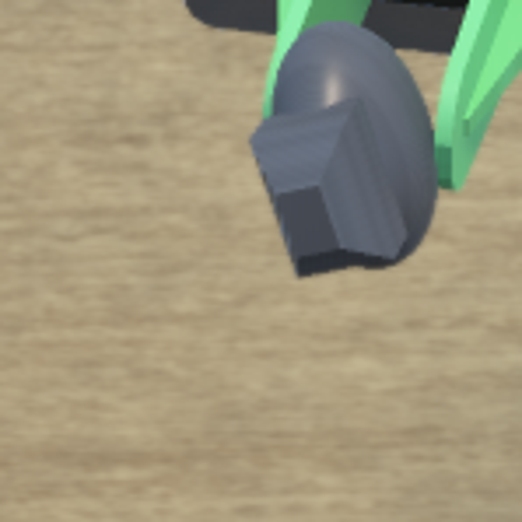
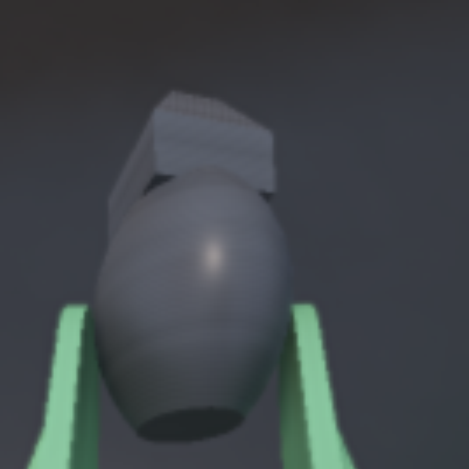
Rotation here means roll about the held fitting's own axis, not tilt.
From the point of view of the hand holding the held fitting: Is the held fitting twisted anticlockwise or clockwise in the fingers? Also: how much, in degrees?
clockwise, 20°
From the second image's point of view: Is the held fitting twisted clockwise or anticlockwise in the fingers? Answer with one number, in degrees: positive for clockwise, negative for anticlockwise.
20
